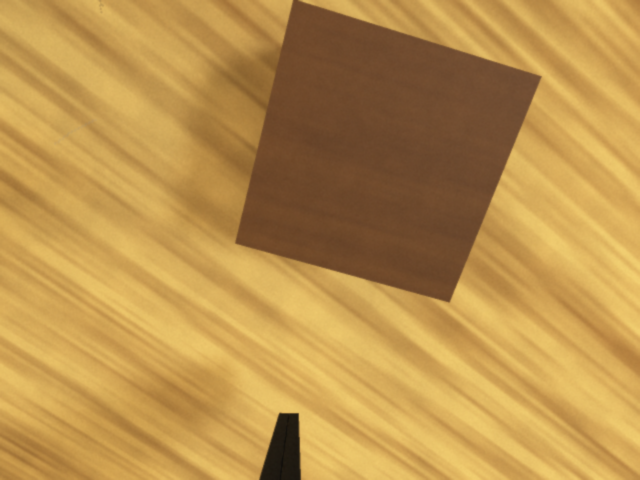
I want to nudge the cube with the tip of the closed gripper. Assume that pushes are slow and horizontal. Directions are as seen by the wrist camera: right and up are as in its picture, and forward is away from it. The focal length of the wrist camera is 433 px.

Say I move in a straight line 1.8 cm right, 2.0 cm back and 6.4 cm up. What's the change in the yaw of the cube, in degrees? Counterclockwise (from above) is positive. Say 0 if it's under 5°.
0

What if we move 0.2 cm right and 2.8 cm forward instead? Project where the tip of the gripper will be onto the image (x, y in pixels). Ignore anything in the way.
[300, 392]

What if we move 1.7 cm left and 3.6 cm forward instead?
[250, 384]

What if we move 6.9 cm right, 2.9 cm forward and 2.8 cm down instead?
[497, 474]

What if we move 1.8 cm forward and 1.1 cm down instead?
[294, 440]

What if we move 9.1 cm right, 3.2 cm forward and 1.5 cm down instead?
[556, 432]

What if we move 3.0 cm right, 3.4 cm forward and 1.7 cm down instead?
[382, 434]
